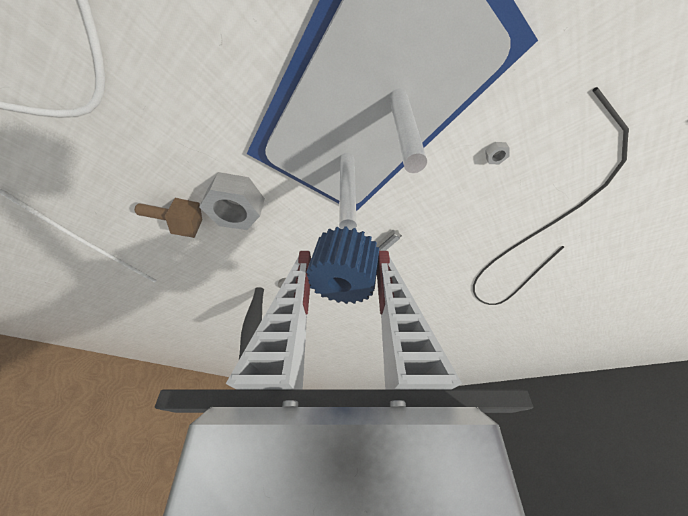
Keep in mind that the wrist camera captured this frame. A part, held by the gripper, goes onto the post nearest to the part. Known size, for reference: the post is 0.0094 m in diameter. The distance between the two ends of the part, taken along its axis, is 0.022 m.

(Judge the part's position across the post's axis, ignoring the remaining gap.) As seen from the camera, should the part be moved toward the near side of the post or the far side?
near

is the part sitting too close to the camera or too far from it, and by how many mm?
too far from the camera, 1.7 mm

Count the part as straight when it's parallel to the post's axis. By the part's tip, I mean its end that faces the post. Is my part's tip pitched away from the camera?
Yes.

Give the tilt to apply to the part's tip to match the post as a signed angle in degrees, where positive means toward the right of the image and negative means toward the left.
-11°

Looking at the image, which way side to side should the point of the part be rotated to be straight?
Left
